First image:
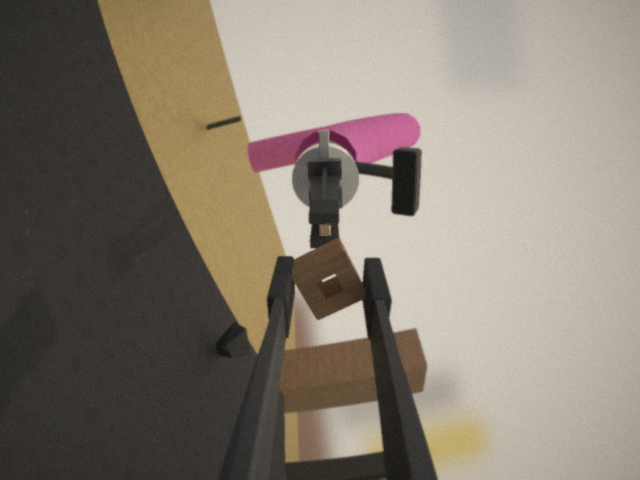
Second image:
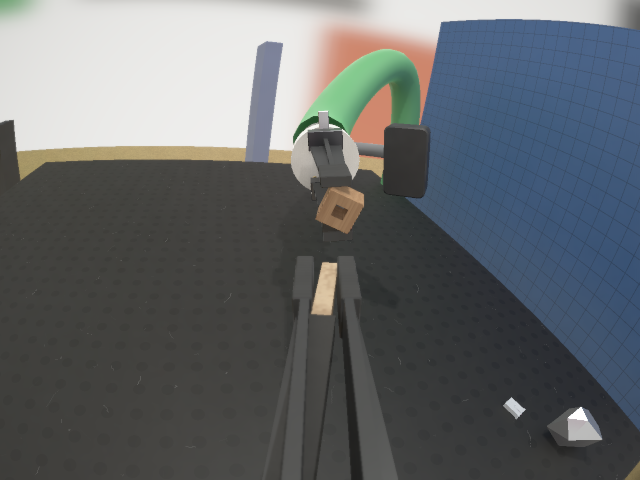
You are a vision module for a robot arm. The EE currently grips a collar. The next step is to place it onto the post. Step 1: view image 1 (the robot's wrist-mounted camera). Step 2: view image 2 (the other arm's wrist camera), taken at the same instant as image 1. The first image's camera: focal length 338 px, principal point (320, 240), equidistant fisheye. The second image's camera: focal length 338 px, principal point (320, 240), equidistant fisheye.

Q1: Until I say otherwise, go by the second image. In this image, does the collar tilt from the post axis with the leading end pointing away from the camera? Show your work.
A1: Leading end at (339, 212)
10 mm back along its center line: (340, 205)
If it were straight, that would be at (340, 206)
The difference has a component of 1.2 px toward the camera
At about 1.57 px/mm, that's 1.2 / 1.57 = 0.8 mm
Its tail end leans asin(0.8 / 10) = 5° that way, so its leading end points away from the camera
Final answer: Yes

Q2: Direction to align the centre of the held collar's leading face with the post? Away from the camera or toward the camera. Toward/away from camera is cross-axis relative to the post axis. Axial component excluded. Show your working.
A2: The second image: leading end at (339, 212), post at (330, 268)
The first image: leading end at (327, 270), post at (325, 230)
Let g be the gap along the axis, d the offset away from the second image's camera, and s the offset to the right in the second image
s ≈ -0.2 mm
In the second image it looks 32.2 mm out along the axis: 0.52 g - 0.86 d = 32.2
In the first image it looks 1.5 mm across the axis (right is positive): -0.98 d - 0.2 s = 1.5
Solving: g = 59.5 mm, d = -1.5 mm
Final answer: Away

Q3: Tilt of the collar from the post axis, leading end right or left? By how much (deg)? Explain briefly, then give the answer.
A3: Leading end at (339, 212)
10 mm back along its center line: (340, 205)
If it were straight, that would be at (340, 206)
The difference has a component of 0.2 px left
At about 1.68 px/mm, that's 0.2 / 1.68 = 0.1 mm
Its tail end leans asin(0.1 / 10) = 1° that way, so its leading end points right
Final answer: Right, 1°

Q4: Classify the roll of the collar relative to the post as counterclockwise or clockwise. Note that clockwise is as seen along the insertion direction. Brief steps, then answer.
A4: Across its leading end, its midline runs from (322, 204) to (356, 220)
Matched to the post, that would run from (320, 211) to (358, 213)
So it's rolled about 25° counterclockwise
Final answer: Counterclockwise

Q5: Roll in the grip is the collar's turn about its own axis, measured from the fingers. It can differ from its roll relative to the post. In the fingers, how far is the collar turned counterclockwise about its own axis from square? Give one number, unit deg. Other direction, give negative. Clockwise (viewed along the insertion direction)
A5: 27
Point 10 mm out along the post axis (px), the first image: (324, 235)
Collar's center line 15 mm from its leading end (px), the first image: (330, 286)
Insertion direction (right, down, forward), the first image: [0.02, -0.30, 0.96]
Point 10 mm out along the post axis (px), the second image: (332, 256)
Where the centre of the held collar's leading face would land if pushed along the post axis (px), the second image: (330, 265)
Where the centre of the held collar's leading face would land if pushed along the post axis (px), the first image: (327, 230)
